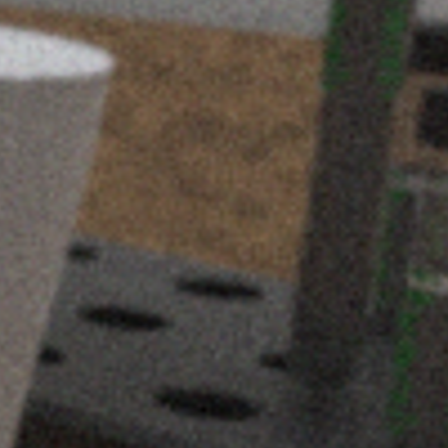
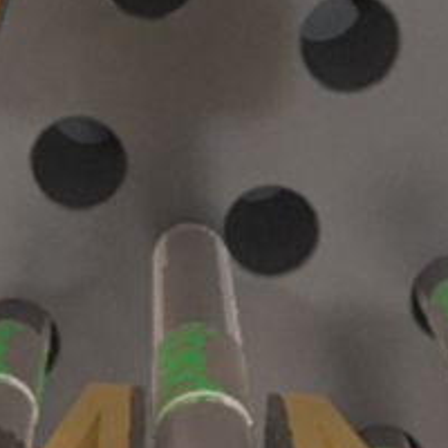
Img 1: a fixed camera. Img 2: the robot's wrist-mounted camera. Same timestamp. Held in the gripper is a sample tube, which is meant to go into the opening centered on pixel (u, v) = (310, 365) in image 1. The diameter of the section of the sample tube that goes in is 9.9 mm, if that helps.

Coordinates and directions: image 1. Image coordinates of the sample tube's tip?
(320, 387)
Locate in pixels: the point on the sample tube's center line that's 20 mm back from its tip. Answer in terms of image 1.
(341, 231)
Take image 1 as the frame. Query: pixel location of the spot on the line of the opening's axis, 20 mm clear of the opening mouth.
(331, 213)
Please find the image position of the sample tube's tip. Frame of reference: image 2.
(189, 248)
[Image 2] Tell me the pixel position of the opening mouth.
(270, 232)
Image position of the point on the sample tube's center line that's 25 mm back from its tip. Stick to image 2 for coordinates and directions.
(195, 320)
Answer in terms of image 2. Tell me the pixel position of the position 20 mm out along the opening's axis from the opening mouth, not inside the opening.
(284, 286)
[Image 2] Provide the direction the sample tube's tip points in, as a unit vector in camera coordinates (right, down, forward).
[0.02, -0.31, 0.95]
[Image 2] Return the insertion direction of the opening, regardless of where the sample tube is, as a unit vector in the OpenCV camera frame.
[0.02, -0.31, 0.95]
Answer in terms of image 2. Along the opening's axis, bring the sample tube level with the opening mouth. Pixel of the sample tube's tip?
(189, 248)
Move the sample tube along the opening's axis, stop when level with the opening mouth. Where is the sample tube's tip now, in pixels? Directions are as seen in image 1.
(320, 389)
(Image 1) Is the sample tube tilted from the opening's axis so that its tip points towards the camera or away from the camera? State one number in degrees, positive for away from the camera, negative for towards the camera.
0
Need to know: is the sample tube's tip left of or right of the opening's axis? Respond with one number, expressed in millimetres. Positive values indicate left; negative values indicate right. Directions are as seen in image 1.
-1.6
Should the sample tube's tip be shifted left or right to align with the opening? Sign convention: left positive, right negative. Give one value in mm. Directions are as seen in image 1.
1.6
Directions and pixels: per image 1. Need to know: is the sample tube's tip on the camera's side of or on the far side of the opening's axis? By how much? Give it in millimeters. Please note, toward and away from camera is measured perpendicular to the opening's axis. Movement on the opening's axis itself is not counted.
11.1 mm to the camera's side
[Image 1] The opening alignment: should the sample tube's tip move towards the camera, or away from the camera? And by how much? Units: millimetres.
11.1 mm away
